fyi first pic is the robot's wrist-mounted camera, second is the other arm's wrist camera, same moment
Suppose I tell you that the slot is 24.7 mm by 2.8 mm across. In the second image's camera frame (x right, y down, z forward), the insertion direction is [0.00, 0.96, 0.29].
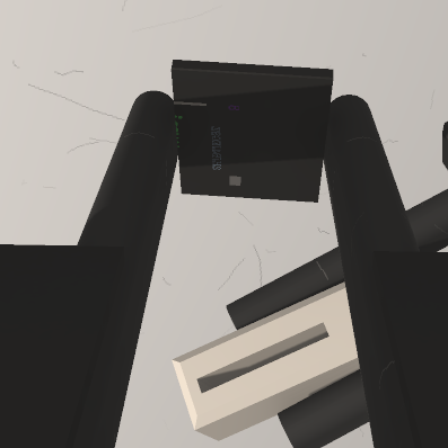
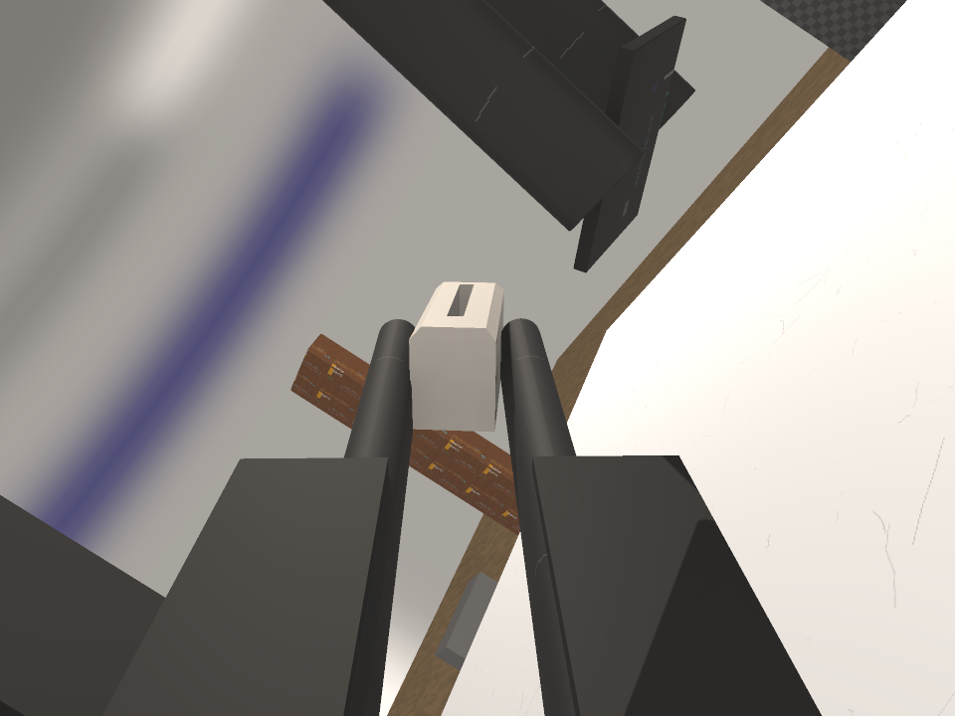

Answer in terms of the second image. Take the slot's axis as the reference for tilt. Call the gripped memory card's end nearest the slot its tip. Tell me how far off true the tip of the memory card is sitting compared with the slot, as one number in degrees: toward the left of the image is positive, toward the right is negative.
7.1°
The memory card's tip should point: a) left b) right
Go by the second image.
b
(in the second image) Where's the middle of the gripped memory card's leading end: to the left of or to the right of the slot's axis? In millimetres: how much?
right, 24 mm
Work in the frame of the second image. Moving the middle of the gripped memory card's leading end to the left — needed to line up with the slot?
yes
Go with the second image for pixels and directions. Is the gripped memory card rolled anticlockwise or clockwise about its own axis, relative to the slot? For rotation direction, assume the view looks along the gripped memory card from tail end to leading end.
clockwise
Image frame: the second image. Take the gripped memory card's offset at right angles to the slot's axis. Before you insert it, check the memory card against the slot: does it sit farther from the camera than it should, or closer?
Closer
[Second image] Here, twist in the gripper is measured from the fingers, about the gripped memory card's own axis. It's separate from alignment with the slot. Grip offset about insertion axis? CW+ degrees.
+3.2°
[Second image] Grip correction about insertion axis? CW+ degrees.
-3.2°
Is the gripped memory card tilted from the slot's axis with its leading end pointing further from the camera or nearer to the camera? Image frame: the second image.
further
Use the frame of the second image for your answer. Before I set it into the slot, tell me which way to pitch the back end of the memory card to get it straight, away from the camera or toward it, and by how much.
Away from the camera by 18.8°
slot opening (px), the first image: (262, 357)
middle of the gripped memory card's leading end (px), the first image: (250, 194)
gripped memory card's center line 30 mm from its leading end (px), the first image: (252, 77)
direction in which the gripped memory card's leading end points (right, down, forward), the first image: [-0.03, 0.63, 0.78]
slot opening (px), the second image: (461, 299)
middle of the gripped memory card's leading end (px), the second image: (607, 240)
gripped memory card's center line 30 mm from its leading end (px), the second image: (652, 46)
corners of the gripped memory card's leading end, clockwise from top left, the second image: (625, 212), (637, 216), (586, 273), (573, 269)
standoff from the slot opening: 12 mm
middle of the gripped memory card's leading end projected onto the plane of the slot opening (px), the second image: (603, 316)
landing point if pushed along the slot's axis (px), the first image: (266, 218)
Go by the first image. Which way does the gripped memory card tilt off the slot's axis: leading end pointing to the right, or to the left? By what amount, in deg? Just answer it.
left, 14.8°
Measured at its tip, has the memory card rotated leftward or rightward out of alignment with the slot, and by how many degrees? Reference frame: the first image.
Leftward, 14.8°
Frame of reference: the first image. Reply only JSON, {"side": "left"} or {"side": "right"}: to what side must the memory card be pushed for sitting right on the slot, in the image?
{"side": "left"}
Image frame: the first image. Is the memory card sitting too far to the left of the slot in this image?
No
